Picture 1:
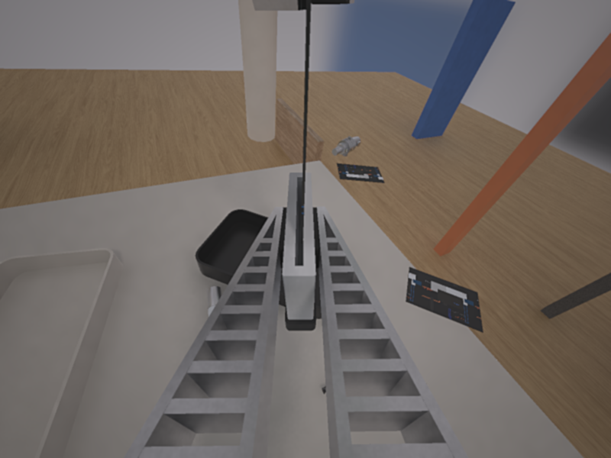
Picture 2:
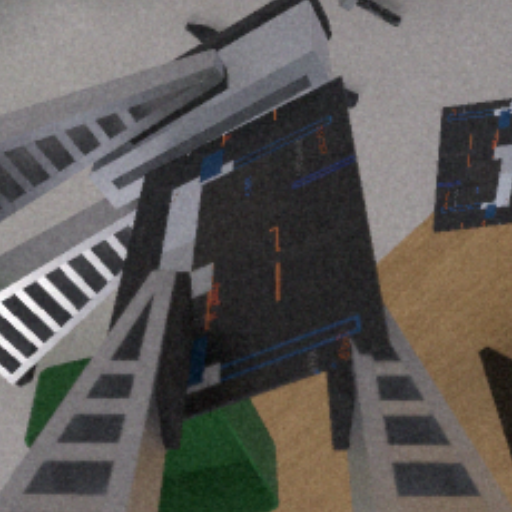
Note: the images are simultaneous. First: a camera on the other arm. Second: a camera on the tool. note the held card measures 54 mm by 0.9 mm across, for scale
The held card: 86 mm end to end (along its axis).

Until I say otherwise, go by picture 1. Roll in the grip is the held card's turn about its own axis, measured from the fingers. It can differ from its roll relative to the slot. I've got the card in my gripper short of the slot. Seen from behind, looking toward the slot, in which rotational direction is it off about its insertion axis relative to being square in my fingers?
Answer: Counter-clockwise

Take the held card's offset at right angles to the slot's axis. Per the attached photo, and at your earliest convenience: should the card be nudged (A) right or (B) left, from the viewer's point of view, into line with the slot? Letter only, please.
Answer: B

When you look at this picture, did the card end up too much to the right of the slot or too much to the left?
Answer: right

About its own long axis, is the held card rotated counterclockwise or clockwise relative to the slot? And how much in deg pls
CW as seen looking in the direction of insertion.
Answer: clockwise, 1 degree

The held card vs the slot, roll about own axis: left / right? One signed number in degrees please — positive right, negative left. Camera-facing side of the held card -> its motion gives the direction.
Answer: -1

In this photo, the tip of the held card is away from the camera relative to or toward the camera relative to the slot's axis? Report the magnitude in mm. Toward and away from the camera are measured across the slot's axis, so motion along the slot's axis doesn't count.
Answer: away, 8.2 mm

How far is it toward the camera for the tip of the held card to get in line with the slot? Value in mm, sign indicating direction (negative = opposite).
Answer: 8.2

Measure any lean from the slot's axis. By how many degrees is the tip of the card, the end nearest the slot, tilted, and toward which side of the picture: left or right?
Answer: 2° to the left

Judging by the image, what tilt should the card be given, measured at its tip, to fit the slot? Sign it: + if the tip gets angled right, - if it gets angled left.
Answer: 2°

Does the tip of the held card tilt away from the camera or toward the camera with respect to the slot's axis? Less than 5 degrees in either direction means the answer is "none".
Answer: none
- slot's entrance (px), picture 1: (299, 213)
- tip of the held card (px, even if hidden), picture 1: (303, 198)
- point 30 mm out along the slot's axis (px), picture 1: (298, 148)
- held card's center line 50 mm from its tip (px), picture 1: (307, 71)
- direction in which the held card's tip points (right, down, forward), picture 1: [-0.03, 0.69, 0.73]
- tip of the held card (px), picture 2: (238, 128)
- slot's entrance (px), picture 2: (206, 135)
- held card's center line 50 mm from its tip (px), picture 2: (231, 258)
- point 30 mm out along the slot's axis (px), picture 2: (197, 201)
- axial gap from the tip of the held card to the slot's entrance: 1.4 mm
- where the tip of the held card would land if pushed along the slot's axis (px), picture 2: (238, 125)
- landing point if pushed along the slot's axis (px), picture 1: (303, 201)
